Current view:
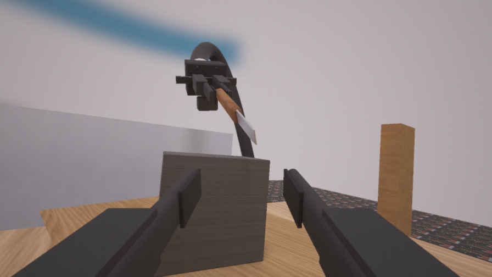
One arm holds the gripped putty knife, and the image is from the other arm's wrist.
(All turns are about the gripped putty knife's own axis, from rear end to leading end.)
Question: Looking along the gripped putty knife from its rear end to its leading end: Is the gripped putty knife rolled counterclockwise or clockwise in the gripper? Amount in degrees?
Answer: Clockwise, 15°
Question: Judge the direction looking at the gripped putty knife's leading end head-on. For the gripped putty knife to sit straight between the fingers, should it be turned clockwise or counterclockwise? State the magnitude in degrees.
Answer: Clockwise, 15°
